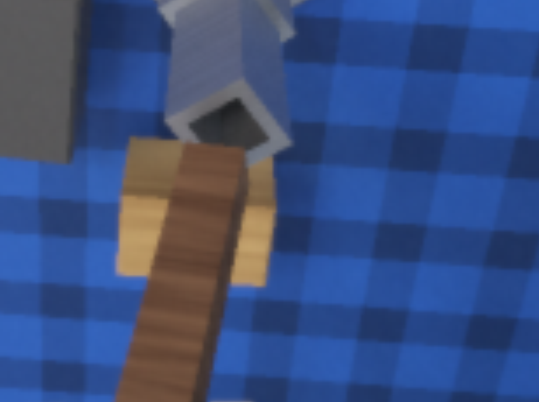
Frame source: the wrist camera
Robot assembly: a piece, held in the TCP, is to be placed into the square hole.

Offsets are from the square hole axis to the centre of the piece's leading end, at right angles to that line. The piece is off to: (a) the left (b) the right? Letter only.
a
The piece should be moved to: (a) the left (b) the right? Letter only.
b
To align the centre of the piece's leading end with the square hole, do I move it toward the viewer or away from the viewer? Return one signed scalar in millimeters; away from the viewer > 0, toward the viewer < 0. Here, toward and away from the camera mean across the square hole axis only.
-1
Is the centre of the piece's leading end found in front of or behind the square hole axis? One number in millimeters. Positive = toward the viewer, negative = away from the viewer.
-1
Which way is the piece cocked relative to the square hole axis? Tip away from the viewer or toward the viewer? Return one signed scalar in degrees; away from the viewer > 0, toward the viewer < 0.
-18
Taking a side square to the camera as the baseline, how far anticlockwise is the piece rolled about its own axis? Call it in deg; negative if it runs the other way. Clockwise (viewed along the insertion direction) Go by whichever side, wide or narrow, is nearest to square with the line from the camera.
14
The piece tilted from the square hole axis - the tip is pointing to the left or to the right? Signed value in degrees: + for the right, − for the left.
11
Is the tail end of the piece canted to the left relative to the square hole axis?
Yes
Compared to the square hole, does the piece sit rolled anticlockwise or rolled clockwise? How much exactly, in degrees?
Clockwise, 29 degrees
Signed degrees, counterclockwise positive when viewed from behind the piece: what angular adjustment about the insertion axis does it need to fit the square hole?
+29
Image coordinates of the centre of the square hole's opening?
(228, 132)
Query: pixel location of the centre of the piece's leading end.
(217, 163)
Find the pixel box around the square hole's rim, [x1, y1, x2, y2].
[186, 96, 270, 166]
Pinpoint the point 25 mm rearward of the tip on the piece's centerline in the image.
(172, 357)
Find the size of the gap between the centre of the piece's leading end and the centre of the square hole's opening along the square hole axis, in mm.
5 mm
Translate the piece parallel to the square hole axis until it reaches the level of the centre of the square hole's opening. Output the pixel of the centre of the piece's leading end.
(218, 141)
